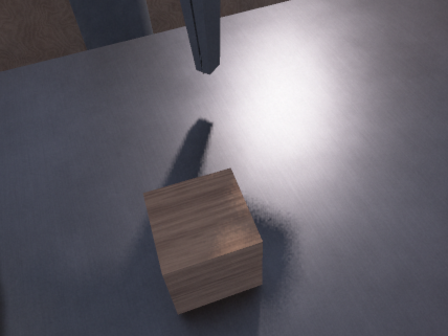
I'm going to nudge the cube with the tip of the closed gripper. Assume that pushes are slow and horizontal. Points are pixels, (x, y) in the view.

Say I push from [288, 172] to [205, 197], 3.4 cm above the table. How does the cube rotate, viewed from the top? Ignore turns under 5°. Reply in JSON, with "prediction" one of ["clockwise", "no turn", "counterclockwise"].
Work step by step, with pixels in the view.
In the view, it goes mostly left.
The center of mass is at [204, 240]. Projected to the push's height, it's at [202, 231].
The push's line passes above the center of mass.
Pushing left, above the center of mass, turns it counterclockwise.
Answer: {"prediction": "counterclockwise"}
